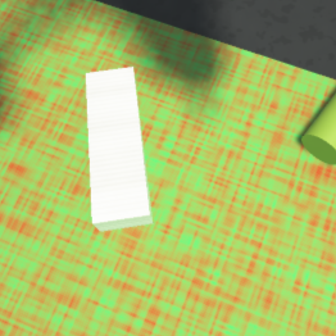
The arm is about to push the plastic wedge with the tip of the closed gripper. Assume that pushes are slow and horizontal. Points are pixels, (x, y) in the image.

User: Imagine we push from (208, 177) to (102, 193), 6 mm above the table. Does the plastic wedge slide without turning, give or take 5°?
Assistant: No.
